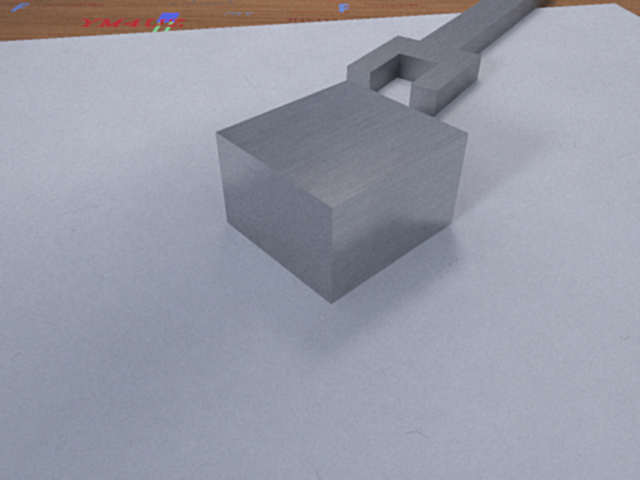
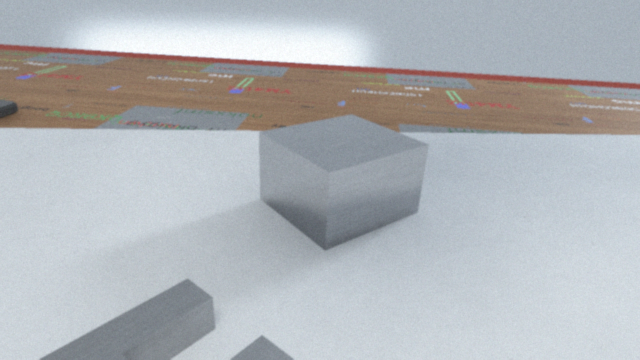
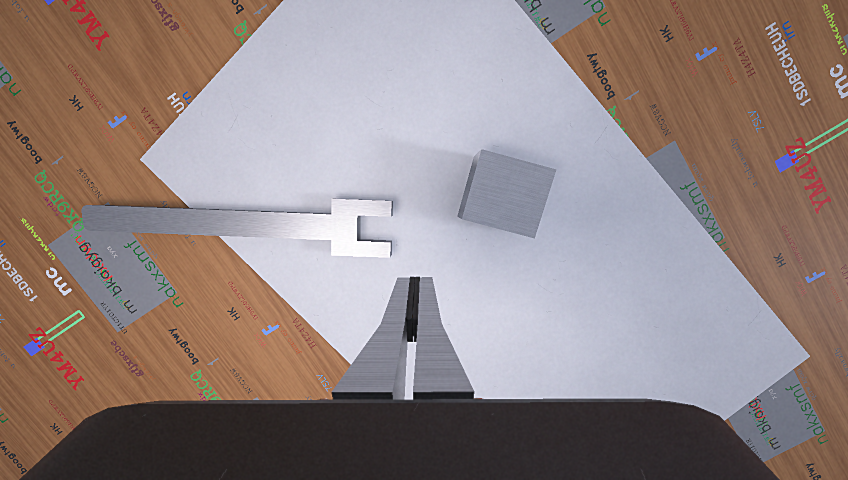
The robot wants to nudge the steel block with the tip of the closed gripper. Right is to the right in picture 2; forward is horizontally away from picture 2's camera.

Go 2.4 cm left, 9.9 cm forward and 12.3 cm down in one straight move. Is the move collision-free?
No
